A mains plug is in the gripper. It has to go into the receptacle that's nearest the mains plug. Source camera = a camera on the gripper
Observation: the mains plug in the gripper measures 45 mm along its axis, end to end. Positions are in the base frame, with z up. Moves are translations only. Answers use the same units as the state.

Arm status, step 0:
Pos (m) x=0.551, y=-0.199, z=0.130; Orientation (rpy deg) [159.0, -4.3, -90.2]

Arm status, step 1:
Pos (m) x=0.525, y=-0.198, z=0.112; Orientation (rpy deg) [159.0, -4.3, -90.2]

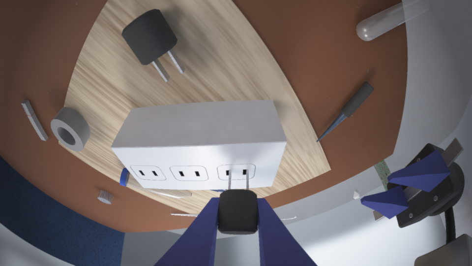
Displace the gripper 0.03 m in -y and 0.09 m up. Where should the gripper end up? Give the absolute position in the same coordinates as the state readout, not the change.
x=0.525, y=-0.228, z=0.202

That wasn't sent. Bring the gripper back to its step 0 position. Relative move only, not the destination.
x=0.026, y=-0.001, z=0.018

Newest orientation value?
[159.0, -4.3, -90.2]
